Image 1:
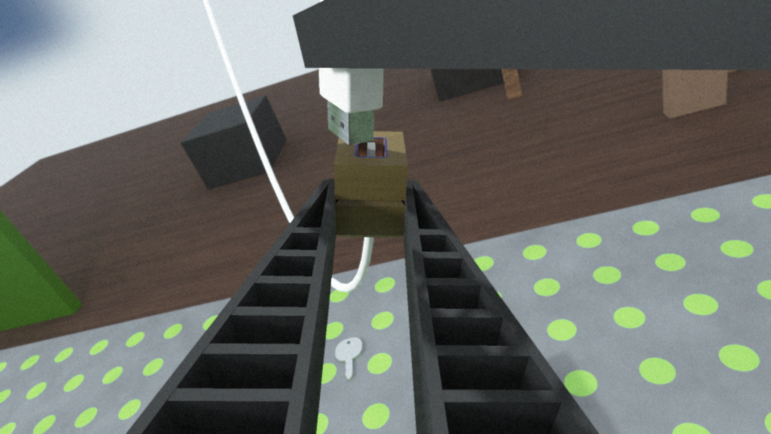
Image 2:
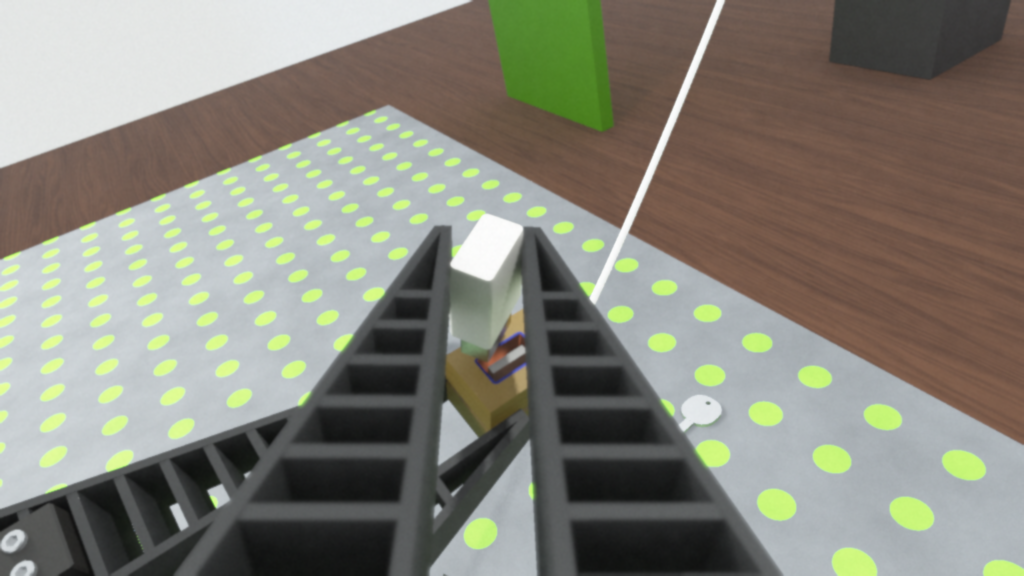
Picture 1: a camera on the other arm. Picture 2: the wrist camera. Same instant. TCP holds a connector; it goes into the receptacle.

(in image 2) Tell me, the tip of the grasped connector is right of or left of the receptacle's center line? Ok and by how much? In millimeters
left, 5.6 mm
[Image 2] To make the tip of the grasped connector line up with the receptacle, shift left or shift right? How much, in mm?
right, 5.6 mm
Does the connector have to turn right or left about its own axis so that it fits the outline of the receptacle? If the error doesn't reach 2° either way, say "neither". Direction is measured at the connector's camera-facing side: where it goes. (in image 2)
left
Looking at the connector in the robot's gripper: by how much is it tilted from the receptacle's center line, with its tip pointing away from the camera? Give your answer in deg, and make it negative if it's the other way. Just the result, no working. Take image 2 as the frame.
0
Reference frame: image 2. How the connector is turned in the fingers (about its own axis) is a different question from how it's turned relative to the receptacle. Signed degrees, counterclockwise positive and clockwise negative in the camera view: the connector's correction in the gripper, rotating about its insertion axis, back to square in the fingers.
25°
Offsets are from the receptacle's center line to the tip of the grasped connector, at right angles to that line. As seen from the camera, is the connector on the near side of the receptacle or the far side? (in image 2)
far
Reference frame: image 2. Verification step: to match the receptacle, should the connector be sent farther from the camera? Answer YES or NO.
NO
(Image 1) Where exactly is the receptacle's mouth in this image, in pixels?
[371, 146]
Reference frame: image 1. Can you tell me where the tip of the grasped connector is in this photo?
[350, 135]
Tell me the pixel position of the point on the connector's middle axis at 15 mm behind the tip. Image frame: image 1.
[350, 81]
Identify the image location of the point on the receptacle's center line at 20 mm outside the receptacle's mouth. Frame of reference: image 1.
[372, 77]
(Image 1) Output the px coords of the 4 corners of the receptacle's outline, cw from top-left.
[358, 137], [384, 138], [385, 156], [356, 156]
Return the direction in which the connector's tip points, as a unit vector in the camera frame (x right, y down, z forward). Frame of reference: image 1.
[-0.03, 0.86, 0.51]
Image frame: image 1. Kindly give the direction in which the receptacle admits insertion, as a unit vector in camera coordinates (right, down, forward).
[-0.03, 0.86, 0.51]
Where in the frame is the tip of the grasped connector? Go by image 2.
[486, 336]
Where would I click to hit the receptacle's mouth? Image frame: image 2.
[508, 357]
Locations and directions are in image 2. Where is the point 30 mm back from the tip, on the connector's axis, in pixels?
[487, 258]
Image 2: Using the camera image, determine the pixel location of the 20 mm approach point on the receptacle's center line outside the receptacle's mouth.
[510, 310]
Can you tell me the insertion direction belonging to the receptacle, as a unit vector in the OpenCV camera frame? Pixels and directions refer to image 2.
[-0.04, 0.62, 0.78]
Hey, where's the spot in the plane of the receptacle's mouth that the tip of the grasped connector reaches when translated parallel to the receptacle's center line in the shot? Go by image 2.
[486, 346]
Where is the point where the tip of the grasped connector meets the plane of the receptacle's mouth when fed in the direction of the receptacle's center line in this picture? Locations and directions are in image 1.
[350, 149]
